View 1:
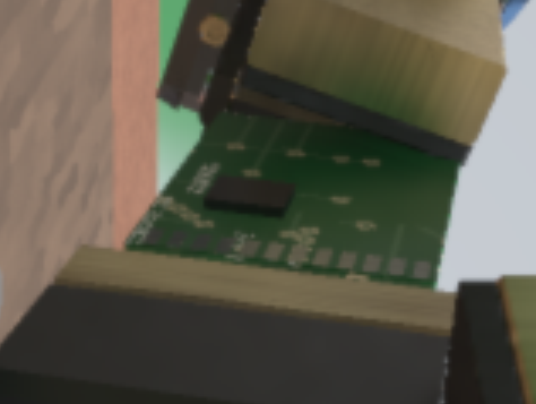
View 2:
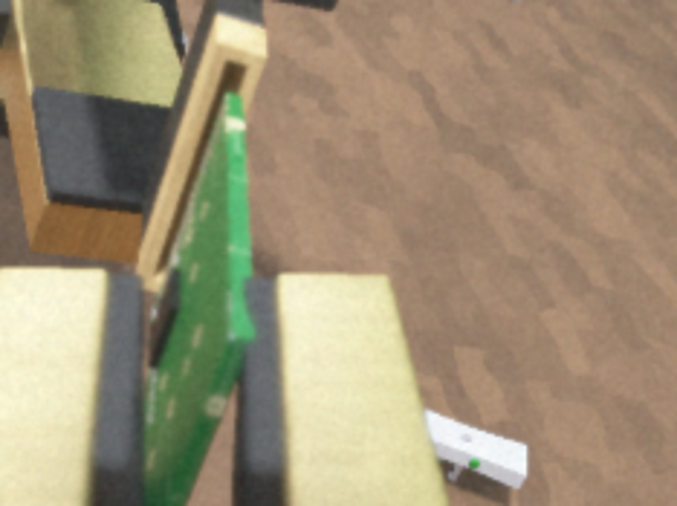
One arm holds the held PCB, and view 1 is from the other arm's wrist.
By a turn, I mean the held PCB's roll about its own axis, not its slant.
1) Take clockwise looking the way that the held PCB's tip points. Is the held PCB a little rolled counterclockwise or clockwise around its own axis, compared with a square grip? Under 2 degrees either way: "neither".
clockwise

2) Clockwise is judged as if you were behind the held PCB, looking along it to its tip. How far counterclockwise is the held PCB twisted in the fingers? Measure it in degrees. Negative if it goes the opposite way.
-16

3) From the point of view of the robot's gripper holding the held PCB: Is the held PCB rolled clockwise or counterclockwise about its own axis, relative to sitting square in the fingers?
clockwise

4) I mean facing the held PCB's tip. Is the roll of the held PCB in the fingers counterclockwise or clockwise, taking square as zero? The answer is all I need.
counterclockwise
